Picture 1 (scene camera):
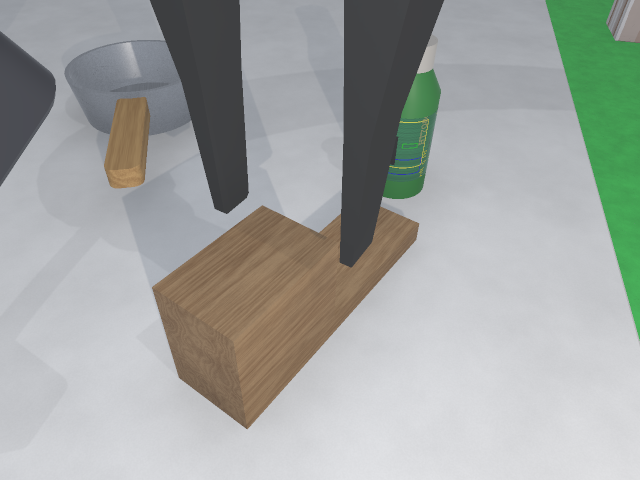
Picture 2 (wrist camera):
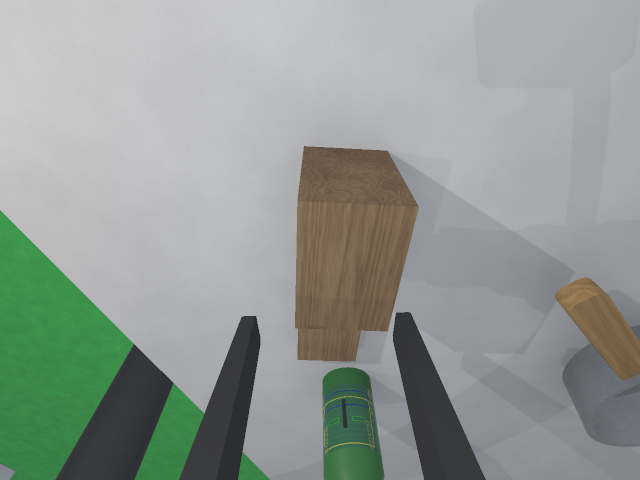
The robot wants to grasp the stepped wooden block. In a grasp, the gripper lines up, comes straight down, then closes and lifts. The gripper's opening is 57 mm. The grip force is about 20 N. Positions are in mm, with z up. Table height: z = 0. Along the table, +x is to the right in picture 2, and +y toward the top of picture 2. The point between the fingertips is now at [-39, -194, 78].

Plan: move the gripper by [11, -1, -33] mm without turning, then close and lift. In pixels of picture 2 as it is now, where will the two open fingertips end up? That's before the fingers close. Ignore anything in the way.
[291, 278] and [403, 275]

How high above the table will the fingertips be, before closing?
45 mm

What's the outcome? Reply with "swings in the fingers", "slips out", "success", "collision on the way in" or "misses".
success
